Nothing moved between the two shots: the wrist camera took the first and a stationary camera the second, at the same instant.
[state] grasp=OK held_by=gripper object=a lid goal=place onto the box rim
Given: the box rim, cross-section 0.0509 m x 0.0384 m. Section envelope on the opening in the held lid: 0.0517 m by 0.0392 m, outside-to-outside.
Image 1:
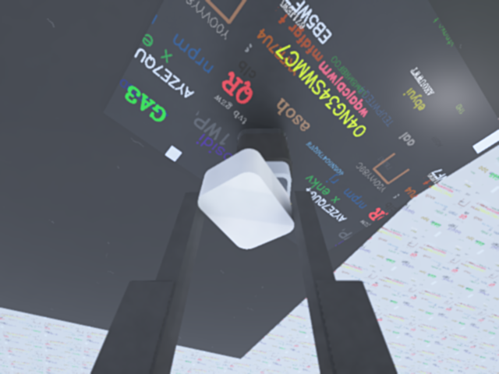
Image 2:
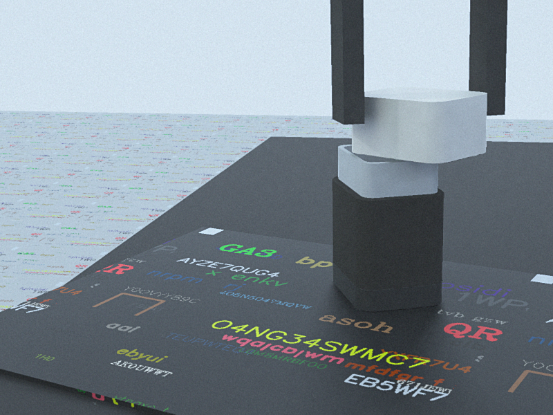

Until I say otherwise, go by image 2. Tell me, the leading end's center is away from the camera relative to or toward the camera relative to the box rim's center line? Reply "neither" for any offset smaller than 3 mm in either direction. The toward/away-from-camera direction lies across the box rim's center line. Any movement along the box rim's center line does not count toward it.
toward

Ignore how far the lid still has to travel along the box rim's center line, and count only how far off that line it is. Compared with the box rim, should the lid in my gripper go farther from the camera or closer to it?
It should go farther from the camera.

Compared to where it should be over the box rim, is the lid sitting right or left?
right

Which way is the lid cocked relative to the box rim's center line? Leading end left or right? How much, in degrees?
right, 1 deg

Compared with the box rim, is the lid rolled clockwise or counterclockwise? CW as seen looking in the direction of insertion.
counterclockwise

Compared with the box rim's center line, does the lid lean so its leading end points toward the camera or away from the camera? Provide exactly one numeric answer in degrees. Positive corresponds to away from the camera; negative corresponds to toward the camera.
-1

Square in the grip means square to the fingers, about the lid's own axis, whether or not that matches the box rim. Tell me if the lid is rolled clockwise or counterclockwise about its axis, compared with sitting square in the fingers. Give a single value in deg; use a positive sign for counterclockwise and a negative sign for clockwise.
32
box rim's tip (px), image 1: (263, 202)
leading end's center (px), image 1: (248, 188)
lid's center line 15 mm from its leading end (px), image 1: (247, 201)
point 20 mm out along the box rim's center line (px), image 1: (264, 219)
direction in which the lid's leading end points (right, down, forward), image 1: [0.02, -0.61, 0.79]
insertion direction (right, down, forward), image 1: [0.02, -0.60, 0.80]
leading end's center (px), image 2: (418, 151)
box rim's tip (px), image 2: (386, 152)
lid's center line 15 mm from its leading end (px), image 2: (418, 121)
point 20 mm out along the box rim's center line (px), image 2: (386, 112)
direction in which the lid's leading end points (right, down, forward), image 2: [0.03, 0.97, 0.23]
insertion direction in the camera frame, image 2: [0.02, 0.97, 0.24]
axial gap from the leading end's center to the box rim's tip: 0.0020 m
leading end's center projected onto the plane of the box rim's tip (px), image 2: (417, 155)
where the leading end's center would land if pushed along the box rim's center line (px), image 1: (248, 187)
